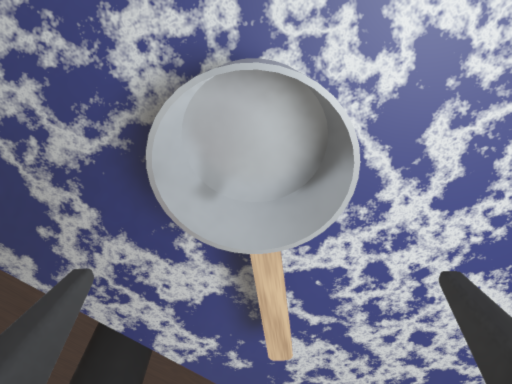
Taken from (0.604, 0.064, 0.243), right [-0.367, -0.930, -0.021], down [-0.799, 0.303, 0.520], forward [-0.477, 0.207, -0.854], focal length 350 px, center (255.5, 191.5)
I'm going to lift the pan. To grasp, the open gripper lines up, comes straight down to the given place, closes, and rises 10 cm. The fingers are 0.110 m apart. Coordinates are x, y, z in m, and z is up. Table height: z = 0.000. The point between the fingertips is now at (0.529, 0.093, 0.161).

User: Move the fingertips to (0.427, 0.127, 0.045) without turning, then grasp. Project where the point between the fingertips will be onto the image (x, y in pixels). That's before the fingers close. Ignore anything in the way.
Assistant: (269, 267)

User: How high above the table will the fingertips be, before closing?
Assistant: 0.045 m

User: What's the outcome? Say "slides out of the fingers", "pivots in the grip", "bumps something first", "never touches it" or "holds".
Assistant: pivots in the grip
